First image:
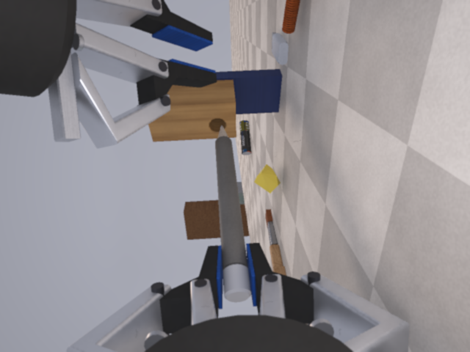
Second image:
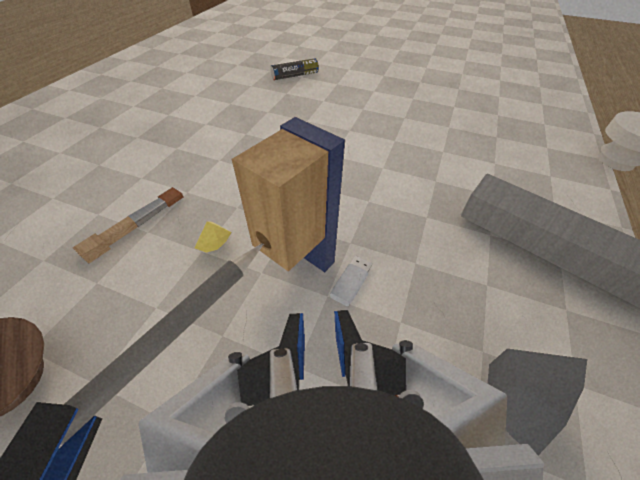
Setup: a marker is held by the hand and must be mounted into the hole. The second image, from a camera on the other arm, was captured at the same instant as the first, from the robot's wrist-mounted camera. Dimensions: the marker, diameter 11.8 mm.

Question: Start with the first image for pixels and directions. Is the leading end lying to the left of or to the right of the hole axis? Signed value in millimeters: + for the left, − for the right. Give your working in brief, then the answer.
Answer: Leading end at (221, 126), hole at (217, 125)
Gap along the axis ≈ 0.4 mm
Pushed straight in, it lands at (221, 125)
Its miss has a component of 4.3 px to the right
Scale that way ≈ 1.34 px/mm
Offset = 4.3 / 1.34 = 3.2 mm
Answer: -3.2
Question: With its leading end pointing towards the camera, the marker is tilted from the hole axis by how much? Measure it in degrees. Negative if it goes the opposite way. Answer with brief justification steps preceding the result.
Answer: If it were straight, the marker would be seen about 35° from end-on
It's seen about 34° from end-on
Its back end leans 35 - 34 = 1° nearer to the camera, so its leading end points further from the camera
Answer: -1
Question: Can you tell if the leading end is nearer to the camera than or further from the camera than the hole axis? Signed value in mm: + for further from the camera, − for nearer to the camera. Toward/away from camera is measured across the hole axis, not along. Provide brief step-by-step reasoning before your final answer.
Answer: The first image: leading end at (221, 126), hole at (217, 125)
The second image: leading end at (262, 244), hole at (262, 240)
Let g be the gap along the axis, d the offset away from the first image's camera, and s the offset to the right in the first image
s ≈ 3.2 mm
In the first image it looks 0.4 mm out along the axis: 0.58 g + 0.82 d - 0.01 s = 0.4
In the second image it looks 1.4 mm out along the axis: 0.93 g + 0.21 d + 0.32 s = 1.4
Solving: g = 0.3 mm, d = 0.3 mm
Answer: 0.3
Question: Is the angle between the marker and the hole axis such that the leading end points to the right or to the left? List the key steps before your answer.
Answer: Leading end at (221, 126)
50 mm back along its center line: (226, 170)
If it were straight, that would be at (224, 172)
The difference has a component of 2.1 px to the right
At about 1.59 px/mm, that's 2.1 / 1.59 = 1.3 mm
Its back end leans asin(1.3 / 50) = 1° that way, so its leading end points to the left
Answer: left
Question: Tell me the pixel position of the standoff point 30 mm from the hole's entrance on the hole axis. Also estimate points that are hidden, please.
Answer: (218, 151)
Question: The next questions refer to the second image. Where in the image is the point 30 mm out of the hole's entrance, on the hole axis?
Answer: (221, 274)
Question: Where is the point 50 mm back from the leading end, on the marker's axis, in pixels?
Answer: (193, 306)
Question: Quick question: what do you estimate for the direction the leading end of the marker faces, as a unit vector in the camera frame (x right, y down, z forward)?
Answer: [0.61, -0.62, 0.49]
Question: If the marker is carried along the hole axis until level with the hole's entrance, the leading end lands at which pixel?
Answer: (263, 243)
